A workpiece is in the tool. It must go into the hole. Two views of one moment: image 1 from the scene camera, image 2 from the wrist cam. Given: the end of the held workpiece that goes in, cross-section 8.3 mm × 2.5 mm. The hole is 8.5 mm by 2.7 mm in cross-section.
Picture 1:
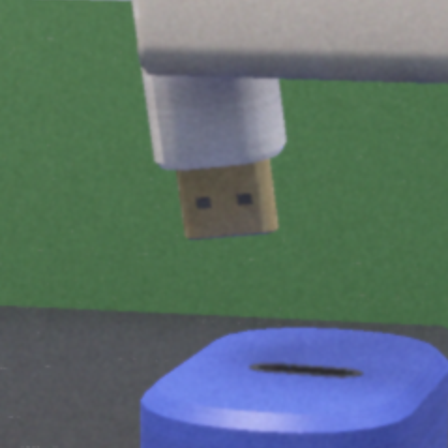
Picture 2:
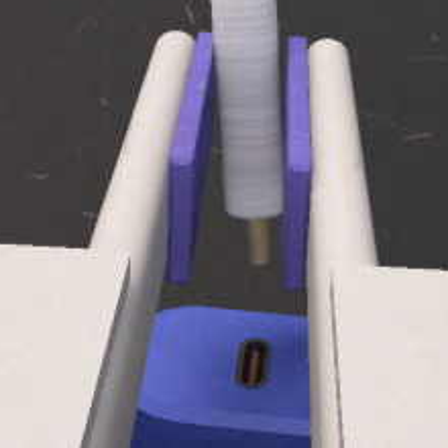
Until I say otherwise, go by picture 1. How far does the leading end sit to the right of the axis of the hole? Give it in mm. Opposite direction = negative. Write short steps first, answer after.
Leading end at [231, 234], hole at [305, 370]
Gap along the axis ≈ 11.8 mm
Pushed straight in, it lands at [229, 365]
Its miss has a component of 76.1 px left
Scale that way ≈ 11.47 px/mm
Offset = 76.1 / 11.47 = 6.6 mm
Final answer: -6.6
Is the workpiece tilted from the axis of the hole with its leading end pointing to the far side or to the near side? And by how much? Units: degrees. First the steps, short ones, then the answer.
If it were straight, the workpiece would be seen about 81° from end-on
It's seen about 77° from end-on
Its rear end leans 81 - 77 = 4° to the near side, so its leading end points to the far side
Final answer: 4 deg to the far side
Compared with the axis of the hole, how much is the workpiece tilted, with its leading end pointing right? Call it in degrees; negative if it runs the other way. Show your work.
Leading end at [231, 234]
10 mm back along its center line: [216, 123]
If it were straight, that would be at [233, 120]
The difference has a component of 16.7 px left
At about 11.6 px/mm, that's 16.7 / 11.6 = 1.4 mm
Its rear end leans asin(1.4 / 10) = 8° that way, so its leading end points right
Final answer: 8
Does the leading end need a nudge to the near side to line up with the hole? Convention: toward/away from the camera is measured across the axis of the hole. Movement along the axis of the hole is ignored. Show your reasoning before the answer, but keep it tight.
Picture 1: leading end at [231, 234], hole at [305, 370]
Picture 2: leading end at [260, 253], hole at [253, 362]
Let g be the gap along the axis, d the offset away from picture 1's camera, and s the offset to the right in picture 1
s ≈ -6.6 mm
In picture 1 it looks 11.8 mm out along the axis: 0.98 g + 0.21 d = 11.8
In picture 2 it looks 0.1 mm across the axis (right is positive): 0.98 d + 0.18 s = 0.1
Solving: g = 11.8 mm, d = 1.3 mm
Final answer: Yes
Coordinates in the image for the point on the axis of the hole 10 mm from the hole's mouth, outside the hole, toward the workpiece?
[308, 258]
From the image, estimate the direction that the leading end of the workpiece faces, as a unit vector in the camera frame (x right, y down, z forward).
[0.17, 0.96, 0.24]
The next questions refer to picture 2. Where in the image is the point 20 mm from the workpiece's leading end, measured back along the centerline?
[250, 108]
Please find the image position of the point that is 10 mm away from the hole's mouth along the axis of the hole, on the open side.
[257, 294]
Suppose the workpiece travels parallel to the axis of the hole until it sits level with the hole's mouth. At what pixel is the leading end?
[256, 330]
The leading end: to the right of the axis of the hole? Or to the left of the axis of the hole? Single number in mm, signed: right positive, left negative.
0.1
